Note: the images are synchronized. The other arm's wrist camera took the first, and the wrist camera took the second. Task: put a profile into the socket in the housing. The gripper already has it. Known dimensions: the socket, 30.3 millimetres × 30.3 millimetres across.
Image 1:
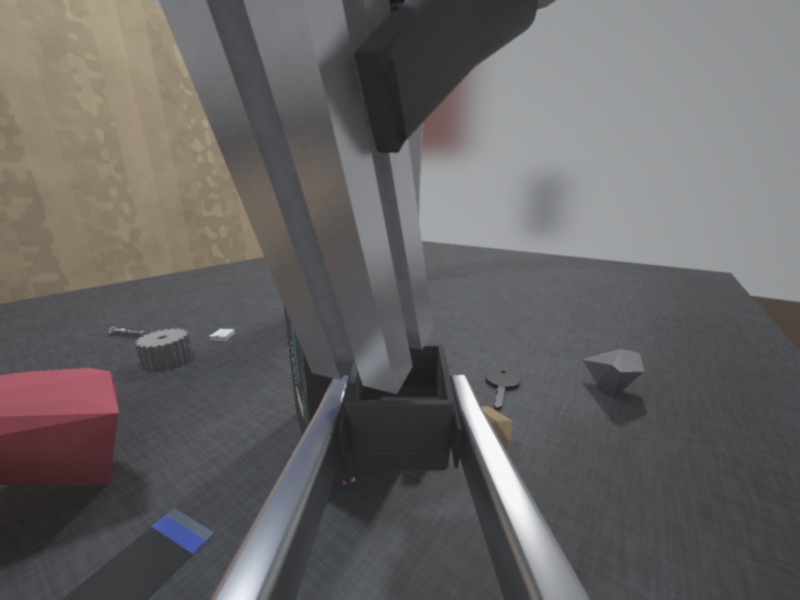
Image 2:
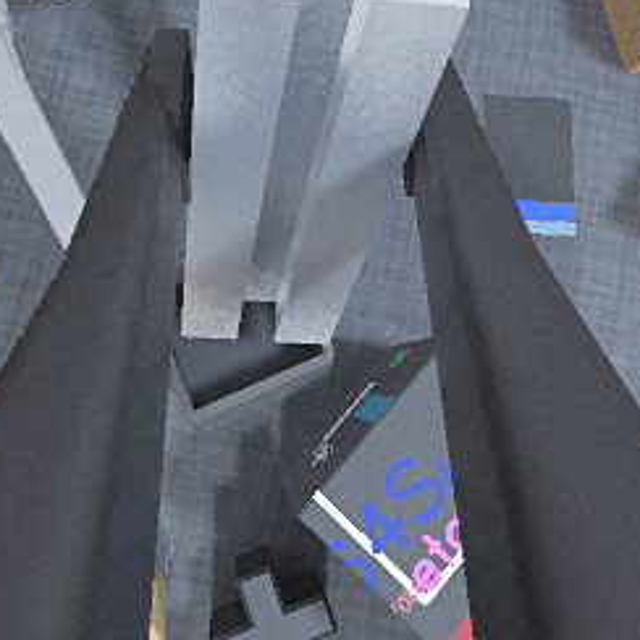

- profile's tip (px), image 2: (258, 270)
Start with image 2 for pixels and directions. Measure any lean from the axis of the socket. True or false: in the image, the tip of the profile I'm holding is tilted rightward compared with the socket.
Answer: False
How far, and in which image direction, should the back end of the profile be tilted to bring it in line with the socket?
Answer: 6° to the left
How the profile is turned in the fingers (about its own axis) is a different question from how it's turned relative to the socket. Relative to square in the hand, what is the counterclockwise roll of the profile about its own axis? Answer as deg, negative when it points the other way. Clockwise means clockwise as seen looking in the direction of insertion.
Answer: -3
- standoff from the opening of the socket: 11.5 mm
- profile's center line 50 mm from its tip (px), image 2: (281, 160)
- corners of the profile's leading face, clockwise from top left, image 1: (359, 317), (433, 328), (396, 393), (312, 372)
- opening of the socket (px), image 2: (233, 315)
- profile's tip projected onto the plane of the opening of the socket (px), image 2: (260, 282)
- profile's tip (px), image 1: (375, 349)
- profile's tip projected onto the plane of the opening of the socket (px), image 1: (376, 377)
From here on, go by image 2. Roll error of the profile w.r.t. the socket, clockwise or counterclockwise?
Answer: clockwise
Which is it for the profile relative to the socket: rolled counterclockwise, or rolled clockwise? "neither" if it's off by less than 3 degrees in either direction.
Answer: clockwise
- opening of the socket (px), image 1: (400, 369)
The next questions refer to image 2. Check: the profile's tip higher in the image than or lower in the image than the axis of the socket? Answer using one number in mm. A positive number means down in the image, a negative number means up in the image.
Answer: -7.3
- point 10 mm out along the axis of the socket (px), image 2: (231, 306)
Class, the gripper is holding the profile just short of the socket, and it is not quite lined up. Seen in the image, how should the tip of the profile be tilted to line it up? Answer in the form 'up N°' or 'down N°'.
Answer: up 9°
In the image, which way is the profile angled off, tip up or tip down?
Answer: Tip down
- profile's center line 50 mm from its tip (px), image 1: (335, 198)
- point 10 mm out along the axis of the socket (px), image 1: (400, 346)
